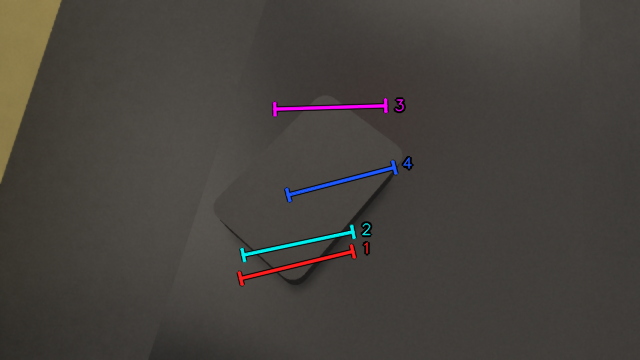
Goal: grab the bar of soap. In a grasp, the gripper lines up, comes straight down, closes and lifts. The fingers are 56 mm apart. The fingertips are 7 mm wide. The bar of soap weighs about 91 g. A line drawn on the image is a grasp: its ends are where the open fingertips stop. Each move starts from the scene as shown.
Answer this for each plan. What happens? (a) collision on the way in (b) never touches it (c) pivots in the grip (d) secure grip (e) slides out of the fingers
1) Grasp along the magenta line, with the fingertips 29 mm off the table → b
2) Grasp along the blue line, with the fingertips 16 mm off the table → a
